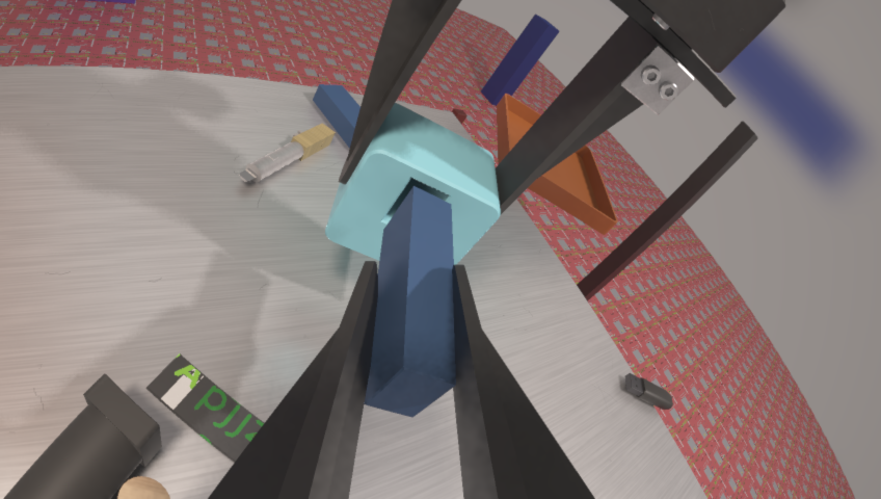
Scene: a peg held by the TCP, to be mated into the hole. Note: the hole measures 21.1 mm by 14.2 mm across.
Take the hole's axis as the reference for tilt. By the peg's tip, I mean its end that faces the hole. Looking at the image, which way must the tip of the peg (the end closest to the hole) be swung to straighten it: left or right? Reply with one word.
right
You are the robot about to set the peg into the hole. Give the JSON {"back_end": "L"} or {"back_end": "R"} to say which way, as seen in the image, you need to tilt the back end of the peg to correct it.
{"back_end": "L"}
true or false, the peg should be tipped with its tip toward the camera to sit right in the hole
true
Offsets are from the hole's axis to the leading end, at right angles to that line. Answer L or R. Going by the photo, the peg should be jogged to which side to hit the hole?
L
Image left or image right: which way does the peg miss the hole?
Image right
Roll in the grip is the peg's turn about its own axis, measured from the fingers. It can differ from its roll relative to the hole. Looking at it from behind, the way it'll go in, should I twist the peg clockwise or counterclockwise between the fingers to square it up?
counterclockwise
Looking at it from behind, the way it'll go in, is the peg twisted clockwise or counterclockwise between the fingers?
clockwise
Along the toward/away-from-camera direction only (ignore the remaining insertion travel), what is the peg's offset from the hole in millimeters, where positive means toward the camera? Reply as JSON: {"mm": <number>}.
{"mm": 2.8}
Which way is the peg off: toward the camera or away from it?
Toward the camera, 2.8 mm.
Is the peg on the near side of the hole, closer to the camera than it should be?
Yes
